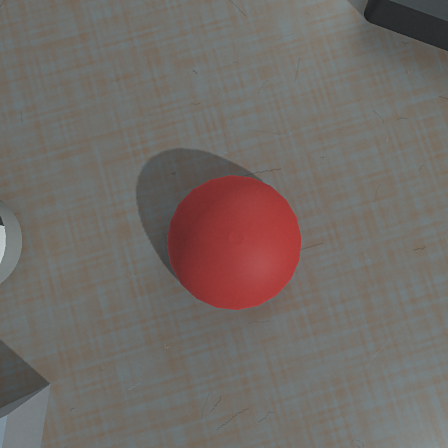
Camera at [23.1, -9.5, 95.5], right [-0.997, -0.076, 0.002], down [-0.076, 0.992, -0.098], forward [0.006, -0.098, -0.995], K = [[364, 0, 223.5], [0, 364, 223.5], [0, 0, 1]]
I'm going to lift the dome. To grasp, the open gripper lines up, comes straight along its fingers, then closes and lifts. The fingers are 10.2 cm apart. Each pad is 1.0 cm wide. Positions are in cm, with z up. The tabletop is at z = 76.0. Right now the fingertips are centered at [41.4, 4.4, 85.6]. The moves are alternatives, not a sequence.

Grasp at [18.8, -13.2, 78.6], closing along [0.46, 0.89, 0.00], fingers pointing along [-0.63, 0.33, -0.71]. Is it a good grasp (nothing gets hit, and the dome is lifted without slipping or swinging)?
No

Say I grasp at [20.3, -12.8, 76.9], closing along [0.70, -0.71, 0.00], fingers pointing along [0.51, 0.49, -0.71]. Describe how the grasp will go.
It slips out as the fingers close.

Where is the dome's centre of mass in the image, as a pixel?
[234, 240]
